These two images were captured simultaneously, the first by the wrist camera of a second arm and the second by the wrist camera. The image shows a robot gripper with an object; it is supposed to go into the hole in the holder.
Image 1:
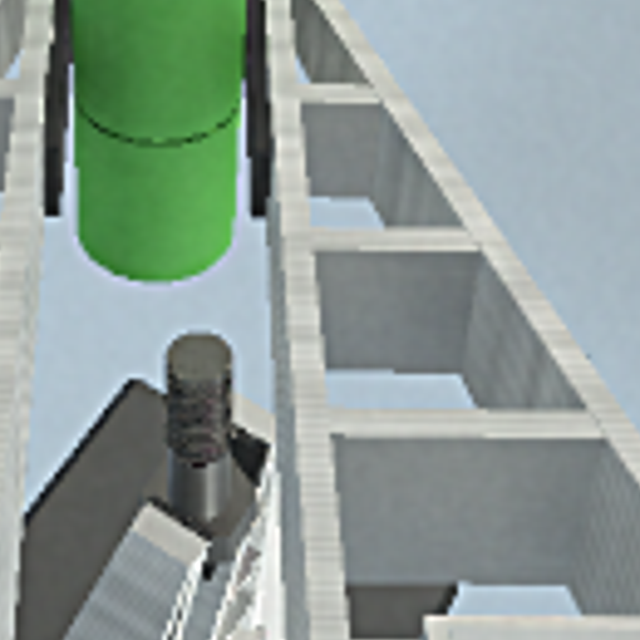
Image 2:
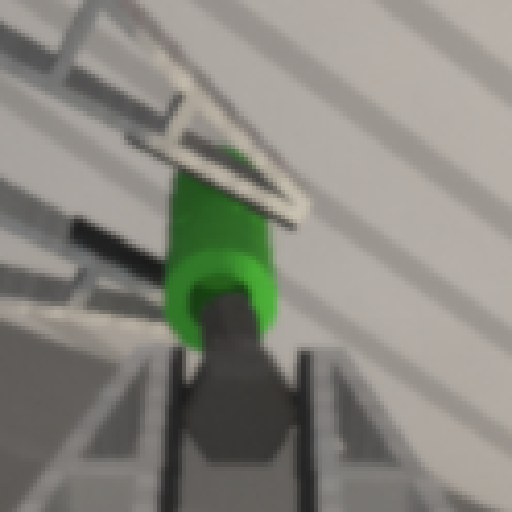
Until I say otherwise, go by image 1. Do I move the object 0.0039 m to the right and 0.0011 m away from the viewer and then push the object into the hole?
Not yet. That move goes the wrong way. Shift the object 0.0039 m to the left and 0.0011 m away from the viewer. Then guide it straight in.
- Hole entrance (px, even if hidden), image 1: (155, 225)
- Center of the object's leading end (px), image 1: (199, 356)
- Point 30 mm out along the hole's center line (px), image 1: (151, 462)
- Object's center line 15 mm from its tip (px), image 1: (199, 466)
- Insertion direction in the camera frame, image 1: [0.01, -0.79, -0.61]
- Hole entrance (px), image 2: (219, 303)
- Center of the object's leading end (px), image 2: (229, 319)
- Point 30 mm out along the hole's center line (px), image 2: (221, 424)
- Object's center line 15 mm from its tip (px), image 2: (235, 379)
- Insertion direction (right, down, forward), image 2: [-0.01, -0.44, 0.90]
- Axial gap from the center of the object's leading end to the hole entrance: 0.0142 m
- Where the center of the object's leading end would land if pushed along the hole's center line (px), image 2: (227, 269)
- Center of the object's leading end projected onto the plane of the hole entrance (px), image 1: (204, 236)
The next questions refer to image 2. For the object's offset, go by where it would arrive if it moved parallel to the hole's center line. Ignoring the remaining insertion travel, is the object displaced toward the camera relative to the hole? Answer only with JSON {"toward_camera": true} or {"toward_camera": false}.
{"toward_camera": true}
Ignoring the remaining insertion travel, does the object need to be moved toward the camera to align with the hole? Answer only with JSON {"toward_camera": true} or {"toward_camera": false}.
{"toward_camera": false}
